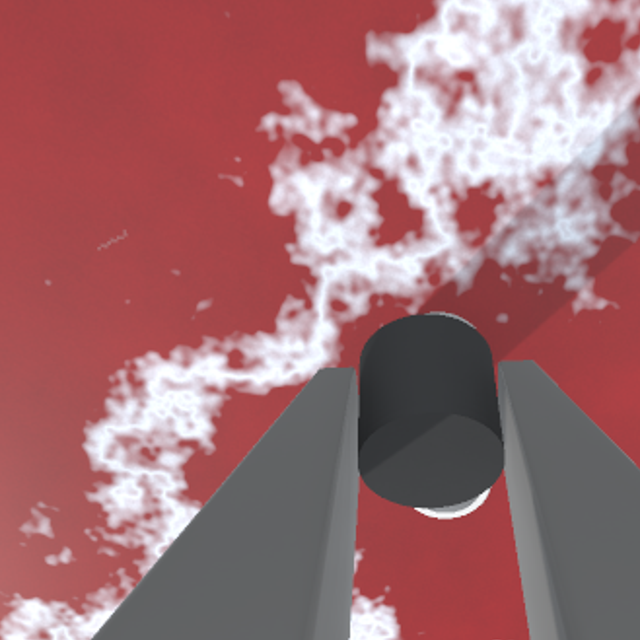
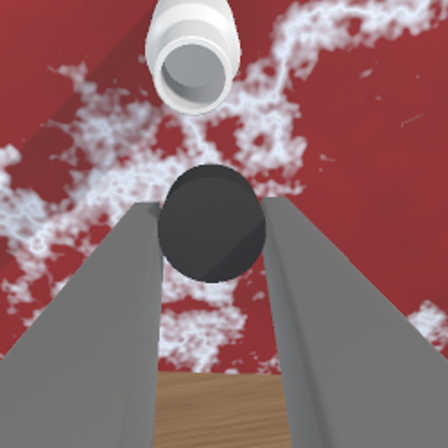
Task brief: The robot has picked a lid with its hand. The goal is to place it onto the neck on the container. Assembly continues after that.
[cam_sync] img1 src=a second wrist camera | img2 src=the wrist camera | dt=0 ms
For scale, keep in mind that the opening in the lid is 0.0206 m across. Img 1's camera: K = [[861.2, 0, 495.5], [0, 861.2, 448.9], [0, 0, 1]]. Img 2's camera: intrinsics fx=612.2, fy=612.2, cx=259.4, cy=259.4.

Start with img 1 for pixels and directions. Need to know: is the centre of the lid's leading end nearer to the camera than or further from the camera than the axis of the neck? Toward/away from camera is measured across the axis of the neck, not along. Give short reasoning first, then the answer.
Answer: Img 1: leading end at (426, 364), neck at (446, 482)
Img 2: leading end at (211, 210), neck at (193, 77)
Let g be the gap along the axis, d the offset away from img 1's camera, and s the offset to the right in img 1
s ≈ -2.5 mm
In img 1 it looks -21.2 mm out along the axis: 0.56 g + 0.83 d + 0.01 s = -21.2
In img 2 it looks 31.9 mm out along the axis: 0.27 g - 0.96 d + 0.08 s = 31.9
Solving: g = 8.3 mm, d = -31.1 mm
So: Nearer

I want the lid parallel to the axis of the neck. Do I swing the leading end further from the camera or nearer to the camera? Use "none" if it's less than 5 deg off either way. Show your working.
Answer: Leading end at (426, 364)
20 mm back along its center line: (431, 449)
If it were straight, that would be at (429, 421)
The difference has a component of 30.7 px further from the camera
At about 5.36 px/mm, that's 30.7 / 5.36 = 5.7 mm
Its back end leans asin(5.7 / 20) = 17° that way, so its leading end points nearer to the camera
So: Further

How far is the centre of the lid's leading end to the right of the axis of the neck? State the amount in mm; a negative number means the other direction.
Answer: -2.5
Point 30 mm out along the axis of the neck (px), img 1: (453, 579)
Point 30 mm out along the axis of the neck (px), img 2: (192, 121)
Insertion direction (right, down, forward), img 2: [-0.09, -0.54, 0.84]
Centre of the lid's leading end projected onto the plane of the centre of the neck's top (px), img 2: (211, 196)
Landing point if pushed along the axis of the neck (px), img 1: (425, 344)
